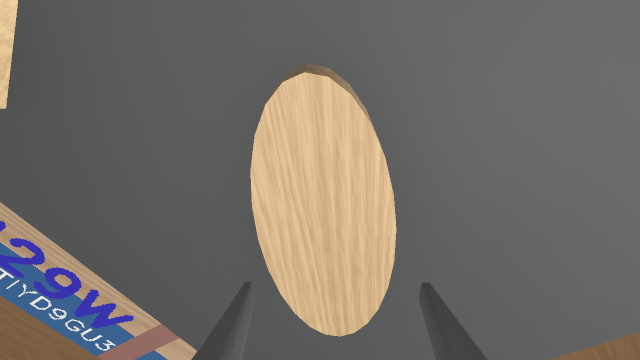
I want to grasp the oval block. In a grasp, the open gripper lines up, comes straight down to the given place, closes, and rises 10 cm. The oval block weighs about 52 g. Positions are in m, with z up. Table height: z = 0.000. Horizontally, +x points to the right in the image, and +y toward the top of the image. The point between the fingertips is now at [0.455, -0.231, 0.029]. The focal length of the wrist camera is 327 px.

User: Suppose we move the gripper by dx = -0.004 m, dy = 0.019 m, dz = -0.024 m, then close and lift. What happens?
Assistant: It's held firmly, and lifts cleanly.

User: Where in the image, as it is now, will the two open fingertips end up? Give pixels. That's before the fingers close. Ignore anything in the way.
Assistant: [250, 214] and [403, 214]

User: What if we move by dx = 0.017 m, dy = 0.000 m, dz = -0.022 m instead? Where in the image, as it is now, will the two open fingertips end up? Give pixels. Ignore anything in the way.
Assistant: [301, 253] and [447, 253]

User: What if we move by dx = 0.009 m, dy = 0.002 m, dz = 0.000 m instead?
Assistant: [275, 286] and [443, 287]

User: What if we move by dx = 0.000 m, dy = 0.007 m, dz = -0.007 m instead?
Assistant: [255, 263] and [418, 264]
